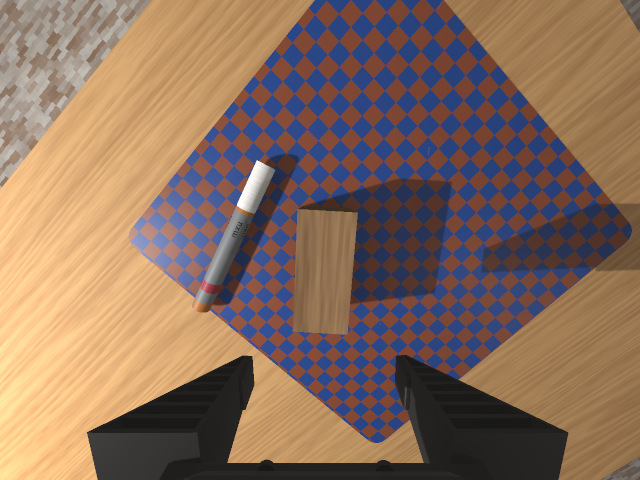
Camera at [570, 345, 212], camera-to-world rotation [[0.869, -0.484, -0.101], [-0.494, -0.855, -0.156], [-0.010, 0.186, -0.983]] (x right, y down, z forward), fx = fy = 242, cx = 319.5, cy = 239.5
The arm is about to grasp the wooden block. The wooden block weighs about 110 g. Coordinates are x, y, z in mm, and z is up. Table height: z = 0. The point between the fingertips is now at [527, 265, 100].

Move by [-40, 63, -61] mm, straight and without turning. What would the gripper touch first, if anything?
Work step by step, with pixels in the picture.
Path of the gripper's tip: [324, 370] to [235, 269]
Height above the table: 100 mm to 39 mm
After 82 mm, a finger hits the wooden block at [299, 269].
Answer: The wooden block

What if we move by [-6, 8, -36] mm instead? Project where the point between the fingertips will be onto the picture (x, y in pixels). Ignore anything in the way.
[309, 326]

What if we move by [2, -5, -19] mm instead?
[330, 352]
